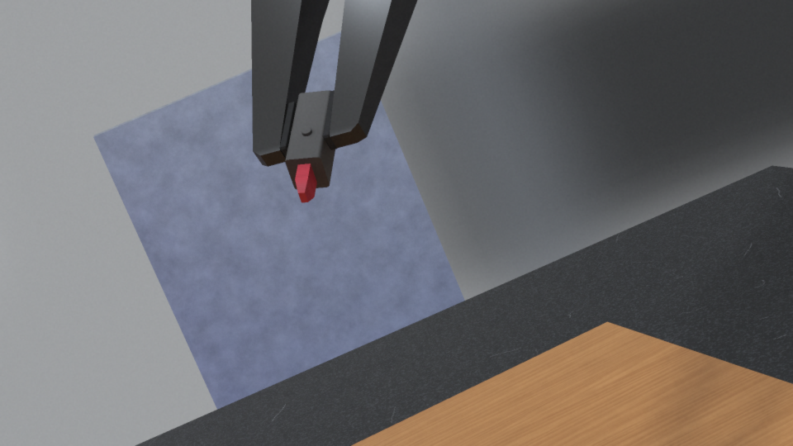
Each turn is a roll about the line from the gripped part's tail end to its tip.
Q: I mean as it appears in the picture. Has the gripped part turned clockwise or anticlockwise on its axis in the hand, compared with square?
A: Clockwise
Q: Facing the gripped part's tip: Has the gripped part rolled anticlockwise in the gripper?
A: No
